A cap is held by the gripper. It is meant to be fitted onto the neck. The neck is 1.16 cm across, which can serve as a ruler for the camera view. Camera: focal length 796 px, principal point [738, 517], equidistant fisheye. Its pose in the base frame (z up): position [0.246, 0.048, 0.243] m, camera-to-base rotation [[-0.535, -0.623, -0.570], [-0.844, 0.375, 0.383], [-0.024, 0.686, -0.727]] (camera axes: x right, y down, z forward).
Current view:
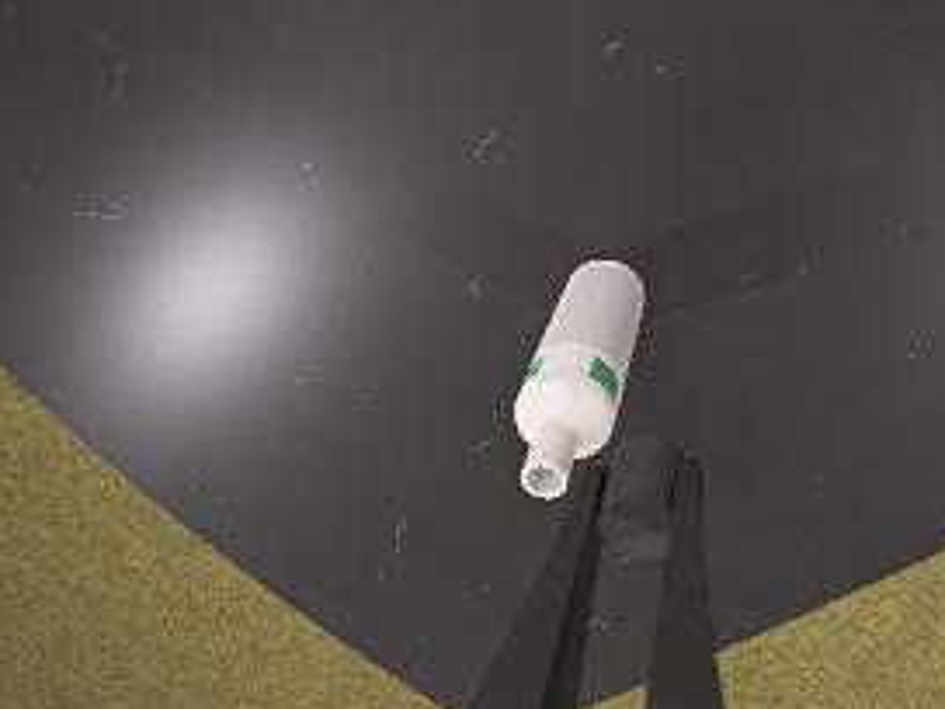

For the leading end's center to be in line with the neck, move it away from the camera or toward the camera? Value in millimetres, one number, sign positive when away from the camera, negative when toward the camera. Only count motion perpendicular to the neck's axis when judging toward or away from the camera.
14.2
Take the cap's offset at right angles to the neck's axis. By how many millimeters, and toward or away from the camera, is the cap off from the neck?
14.2 mm toward the camera.
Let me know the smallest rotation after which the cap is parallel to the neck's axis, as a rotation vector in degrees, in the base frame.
[0, -1, 0]
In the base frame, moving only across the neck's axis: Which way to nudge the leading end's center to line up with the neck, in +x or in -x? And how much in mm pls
+x, 9.2 mm
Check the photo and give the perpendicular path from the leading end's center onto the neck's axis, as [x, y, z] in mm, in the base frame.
[9.2, 26.5, 0.0]
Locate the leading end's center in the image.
[650, 464]
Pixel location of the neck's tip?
[543, 481]
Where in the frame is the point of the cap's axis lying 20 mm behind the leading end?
[639, 521]
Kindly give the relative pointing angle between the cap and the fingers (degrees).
1.5°
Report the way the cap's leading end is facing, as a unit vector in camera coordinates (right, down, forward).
[0.03, -0.67, 0.74]
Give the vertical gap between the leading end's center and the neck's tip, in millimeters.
0.9 mm
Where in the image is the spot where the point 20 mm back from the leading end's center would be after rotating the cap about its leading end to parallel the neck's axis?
[640, 522]
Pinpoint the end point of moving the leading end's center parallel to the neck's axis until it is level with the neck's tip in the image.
[650, 461]
